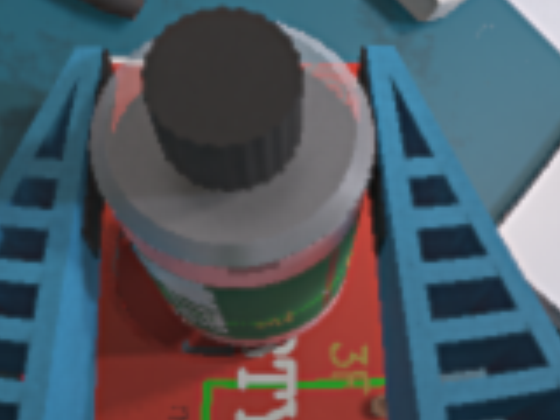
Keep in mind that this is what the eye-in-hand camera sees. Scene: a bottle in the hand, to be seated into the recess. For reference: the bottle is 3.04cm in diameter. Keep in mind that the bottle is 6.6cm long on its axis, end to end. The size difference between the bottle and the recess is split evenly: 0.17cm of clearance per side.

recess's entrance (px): (214, 258)
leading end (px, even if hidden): (251, 259)
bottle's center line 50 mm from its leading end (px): (232, 141)
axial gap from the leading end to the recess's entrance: 0.5 mm
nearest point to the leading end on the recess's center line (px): (214, 257)
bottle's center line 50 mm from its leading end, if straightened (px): (240, 133)
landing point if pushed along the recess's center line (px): (251, 260)
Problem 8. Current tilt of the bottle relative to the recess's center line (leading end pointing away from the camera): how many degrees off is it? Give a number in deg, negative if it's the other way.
1
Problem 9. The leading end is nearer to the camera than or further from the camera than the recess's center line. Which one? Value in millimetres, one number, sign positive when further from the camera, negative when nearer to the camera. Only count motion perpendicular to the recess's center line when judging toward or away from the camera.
-1.3
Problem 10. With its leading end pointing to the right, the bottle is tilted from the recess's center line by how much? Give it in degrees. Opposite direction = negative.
1
